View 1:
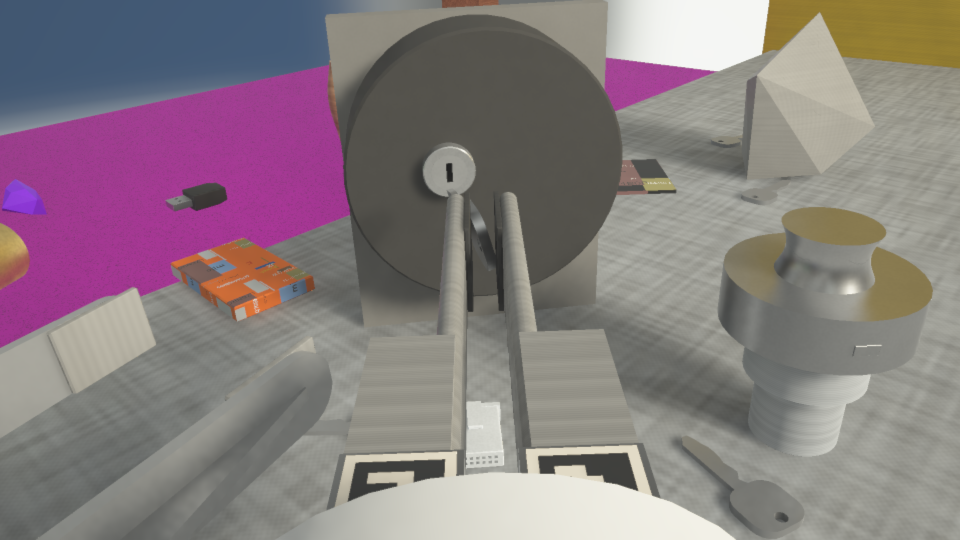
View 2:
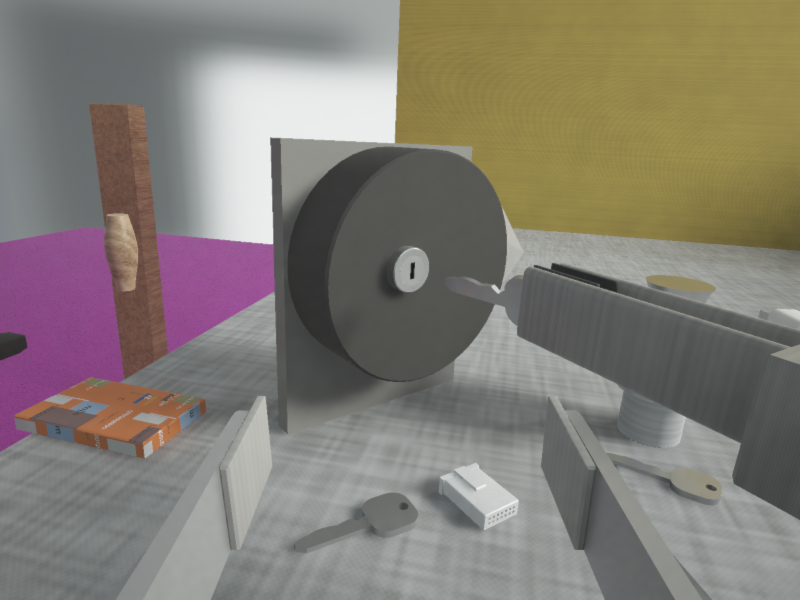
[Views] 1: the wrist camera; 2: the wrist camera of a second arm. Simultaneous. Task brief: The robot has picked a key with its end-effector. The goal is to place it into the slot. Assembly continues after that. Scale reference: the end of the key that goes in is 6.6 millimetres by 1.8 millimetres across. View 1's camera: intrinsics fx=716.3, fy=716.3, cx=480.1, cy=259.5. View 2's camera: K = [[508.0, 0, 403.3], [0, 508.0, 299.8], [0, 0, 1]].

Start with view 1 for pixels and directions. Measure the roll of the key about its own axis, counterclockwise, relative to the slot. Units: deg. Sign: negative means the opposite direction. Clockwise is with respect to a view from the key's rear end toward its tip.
15
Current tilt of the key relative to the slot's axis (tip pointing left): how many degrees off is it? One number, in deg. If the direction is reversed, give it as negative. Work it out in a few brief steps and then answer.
Tip at (449, 191)
30 mm back along its center line: (473, 227)
If it were straight, that would be at (460, 229)
The difference has a component of 13.5 px right
At about 3.53 px/mm, that's 13.5 / 3.53 = 3.8 mm
Its rear end leans asin(3.8 / 30) = 7° that way, so its tip points left
So: 7
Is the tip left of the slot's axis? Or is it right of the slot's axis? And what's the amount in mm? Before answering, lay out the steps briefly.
Tip at (449, 191), slot at (449, 172)
Gap along the axis ≈ 22.0 mm
Pushed straight in, it lands at (443, 169)
Its miss has a component of 4.6 px left
Scale that way ≈ 2.87 px/mm
Offset = 4.6 / 2.87 = 1.6 mm
So: 1.6 mm left
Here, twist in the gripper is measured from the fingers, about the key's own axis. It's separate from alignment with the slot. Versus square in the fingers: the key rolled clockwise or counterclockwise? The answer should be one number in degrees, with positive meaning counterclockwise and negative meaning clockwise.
15
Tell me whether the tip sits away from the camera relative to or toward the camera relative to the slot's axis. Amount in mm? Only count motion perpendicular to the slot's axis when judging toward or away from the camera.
1.8 mm toward
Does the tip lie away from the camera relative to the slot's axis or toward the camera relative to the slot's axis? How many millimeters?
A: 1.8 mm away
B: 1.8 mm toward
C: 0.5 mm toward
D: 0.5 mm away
B
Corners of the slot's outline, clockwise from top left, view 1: (445, 163), (452, 162), (453, 181), (446, 182)
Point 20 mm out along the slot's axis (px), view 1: (455, 193)
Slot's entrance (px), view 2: (412, 270)
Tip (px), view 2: (446, 280)
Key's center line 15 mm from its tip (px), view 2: (479, 289)
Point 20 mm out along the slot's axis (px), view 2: (445, 282)
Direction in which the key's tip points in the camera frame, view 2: [-0.71, -0.24, 0.66]
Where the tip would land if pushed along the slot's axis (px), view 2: (408, 267)
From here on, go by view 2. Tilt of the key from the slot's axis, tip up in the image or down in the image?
Down
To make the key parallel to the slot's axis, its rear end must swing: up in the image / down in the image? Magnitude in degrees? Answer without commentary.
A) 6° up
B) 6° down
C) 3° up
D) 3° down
D
